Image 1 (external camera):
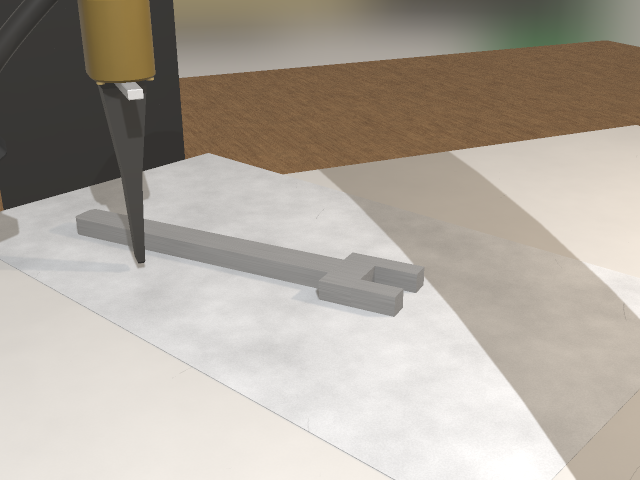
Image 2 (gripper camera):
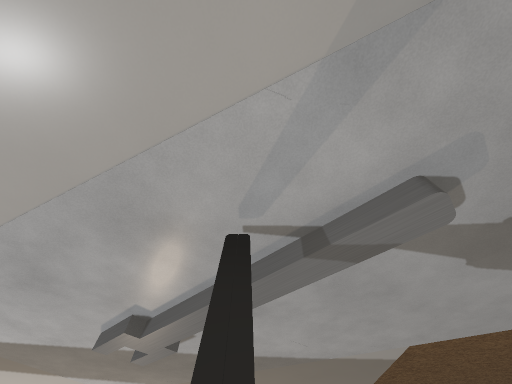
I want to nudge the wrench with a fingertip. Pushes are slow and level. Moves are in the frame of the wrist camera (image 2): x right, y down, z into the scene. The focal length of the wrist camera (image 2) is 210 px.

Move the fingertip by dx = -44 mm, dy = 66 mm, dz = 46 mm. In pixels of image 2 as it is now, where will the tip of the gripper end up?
[184, 313]

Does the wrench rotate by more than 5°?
No.

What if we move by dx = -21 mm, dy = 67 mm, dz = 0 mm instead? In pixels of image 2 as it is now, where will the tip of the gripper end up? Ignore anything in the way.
[199, 365]

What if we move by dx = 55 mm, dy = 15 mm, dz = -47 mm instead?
[411, 319]

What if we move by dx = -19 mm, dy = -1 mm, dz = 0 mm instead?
[202, 235]

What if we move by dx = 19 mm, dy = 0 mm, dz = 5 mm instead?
[273, 234]

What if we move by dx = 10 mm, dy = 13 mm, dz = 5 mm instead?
[256, 259]
